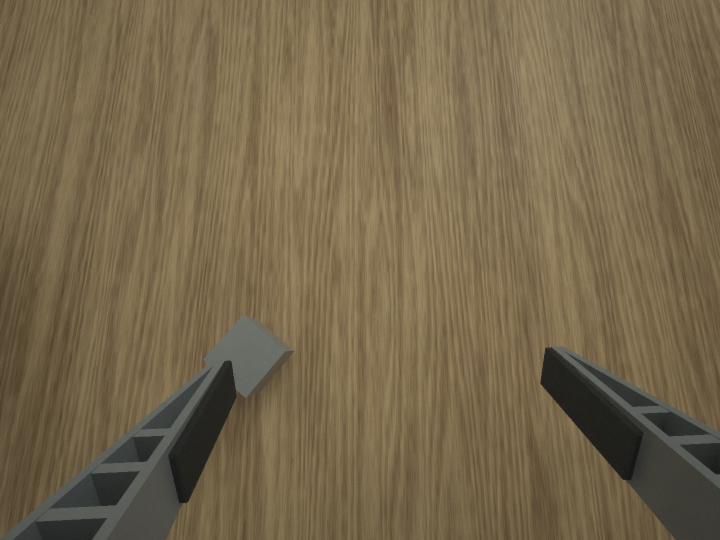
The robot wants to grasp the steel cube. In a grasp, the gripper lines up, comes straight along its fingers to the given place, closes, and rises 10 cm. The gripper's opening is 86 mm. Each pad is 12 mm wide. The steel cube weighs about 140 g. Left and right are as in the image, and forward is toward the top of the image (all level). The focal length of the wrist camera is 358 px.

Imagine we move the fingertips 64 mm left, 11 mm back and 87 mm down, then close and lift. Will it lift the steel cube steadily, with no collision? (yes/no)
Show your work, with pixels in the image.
Open fingertips: (161, 388) and (332, 380)
Their height above the table: 5 mm
Way in: clear.
The fingers overlap it by 18 mm from their tips.
They meet a corner or a slope.
That's too steep for friction to hold.
Answer: no

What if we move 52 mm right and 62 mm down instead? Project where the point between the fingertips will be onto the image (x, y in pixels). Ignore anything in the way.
(491, 363)

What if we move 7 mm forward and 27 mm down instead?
(382, 348)
